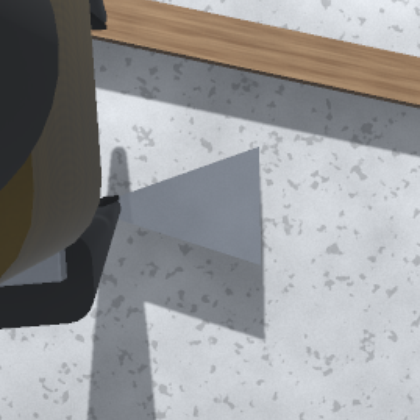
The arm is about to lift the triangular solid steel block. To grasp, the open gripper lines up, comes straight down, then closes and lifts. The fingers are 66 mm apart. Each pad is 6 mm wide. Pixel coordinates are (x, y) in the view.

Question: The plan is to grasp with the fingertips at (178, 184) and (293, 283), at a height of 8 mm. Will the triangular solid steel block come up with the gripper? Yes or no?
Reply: No
